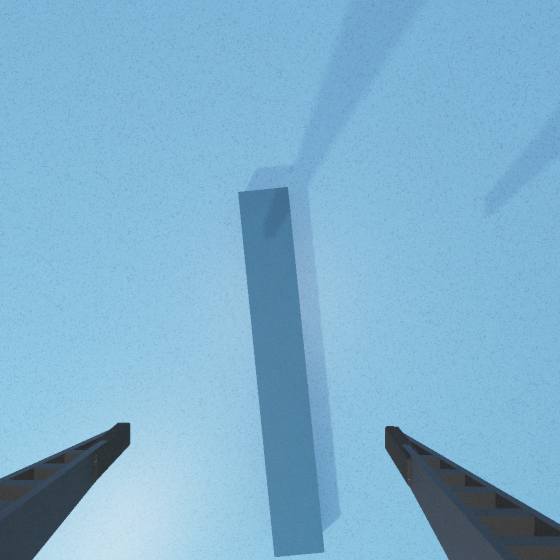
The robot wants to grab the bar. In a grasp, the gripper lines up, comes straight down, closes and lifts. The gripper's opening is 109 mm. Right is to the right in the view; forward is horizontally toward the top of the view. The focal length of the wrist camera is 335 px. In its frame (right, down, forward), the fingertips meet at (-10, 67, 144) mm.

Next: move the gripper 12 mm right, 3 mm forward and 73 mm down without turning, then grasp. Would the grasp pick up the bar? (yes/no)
no

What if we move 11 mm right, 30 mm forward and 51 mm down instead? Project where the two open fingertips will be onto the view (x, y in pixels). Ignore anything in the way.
(188, 341) and (375, 343)

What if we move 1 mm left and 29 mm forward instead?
(129, 365) and (383, 368)

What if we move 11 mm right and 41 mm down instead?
(183, 400) and (381, 402)

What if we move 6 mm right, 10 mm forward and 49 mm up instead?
(73, 476) and (458, 482)

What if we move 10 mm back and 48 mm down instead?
(168, 412) and (359, 415)

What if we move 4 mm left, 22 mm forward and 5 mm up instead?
(116, 386) and (379, 389)

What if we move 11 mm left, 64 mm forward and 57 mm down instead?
(155, 284) and (337, 286)

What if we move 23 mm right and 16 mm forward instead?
(183, 396) and (437, 399)
